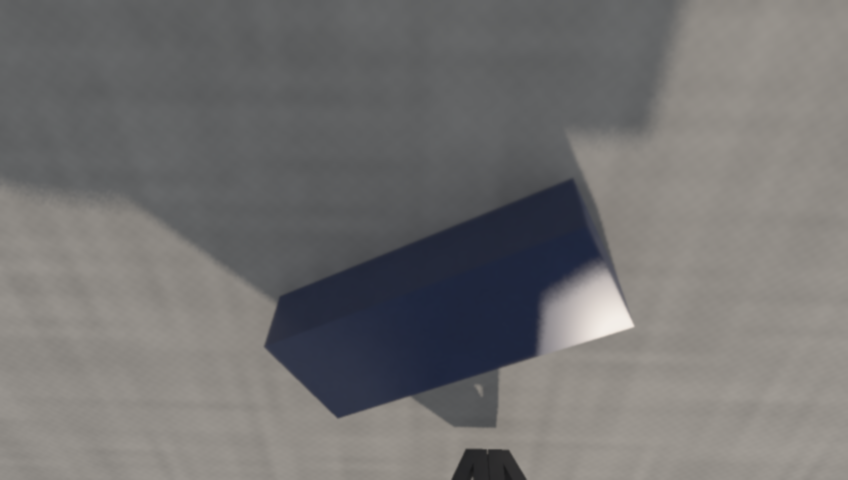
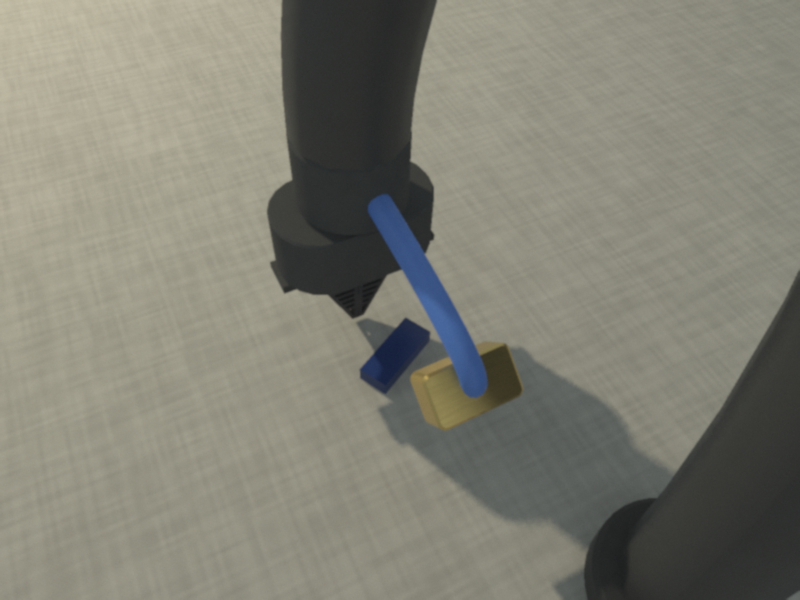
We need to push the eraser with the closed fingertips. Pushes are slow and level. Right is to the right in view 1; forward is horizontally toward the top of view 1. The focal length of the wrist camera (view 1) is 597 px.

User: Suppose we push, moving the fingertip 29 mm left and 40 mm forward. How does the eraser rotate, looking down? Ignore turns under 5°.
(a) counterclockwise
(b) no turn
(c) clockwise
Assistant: c

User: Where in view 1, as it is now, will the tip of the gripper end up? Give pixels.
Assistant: (323, 314)

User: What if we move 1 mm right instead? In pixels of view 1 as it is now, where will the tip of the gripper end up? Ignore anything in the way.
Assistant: (492, 456)

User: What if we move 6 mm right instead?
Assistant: (516, 456)
